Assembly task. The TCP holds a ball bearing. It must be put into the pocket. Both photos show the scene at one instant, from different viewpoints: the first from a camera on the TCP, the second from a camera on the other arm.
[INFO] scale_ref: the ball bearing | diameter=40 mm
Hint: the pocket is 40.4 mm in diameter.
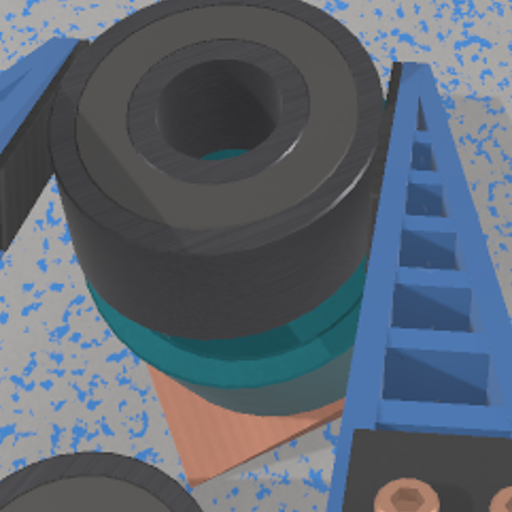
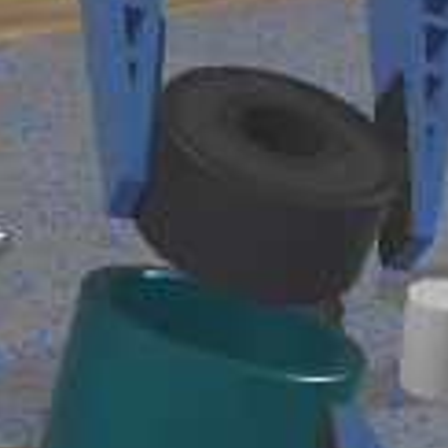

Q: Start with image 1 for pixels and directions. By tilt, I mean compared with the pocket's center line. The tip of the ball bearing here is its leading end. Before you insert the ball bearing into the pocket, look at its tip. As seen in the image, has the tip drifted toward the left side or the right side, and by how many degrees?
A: The left side, 3 degrees
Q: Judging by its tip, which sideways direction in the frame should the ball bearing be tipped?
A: Right
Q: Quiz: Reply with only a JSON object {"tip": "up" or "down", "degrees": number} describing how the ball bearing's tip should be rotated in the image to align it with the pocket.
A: {"tip": "up", "degrees": 20}
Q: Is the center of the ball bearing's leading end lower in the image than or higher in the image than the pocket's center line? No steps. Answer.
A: Lower
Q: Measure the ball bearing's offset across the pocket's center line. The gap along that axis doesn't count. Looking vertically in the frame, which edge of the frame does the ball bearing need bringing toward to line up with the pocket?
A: The top edge
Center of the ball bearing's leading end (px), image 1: (229, 197)
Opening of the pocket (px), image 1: (251, 205)
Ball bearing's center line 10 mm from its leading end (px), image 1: (224, 151)
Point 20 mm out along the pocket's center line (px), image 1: (227, 167)
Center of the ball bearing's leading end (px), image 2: (248, 227)
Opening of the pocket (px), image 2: (225, 316)
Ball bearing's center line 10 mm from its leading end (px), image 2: (266, 176)
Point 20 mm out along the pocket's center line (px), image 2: (258, 200)
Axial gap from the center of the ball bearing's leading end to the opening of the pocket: 15 mm
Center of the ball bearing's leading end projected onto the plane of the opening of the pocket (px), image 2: (223, 312)
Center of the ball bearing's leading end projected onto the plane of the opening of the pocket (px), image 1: (246, 223)
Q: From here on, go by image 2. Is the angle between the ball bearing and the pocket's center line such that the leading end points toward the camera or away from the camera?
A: Away
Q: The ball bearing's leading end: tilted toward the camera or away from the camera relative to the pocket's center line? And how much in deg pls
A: 20° away
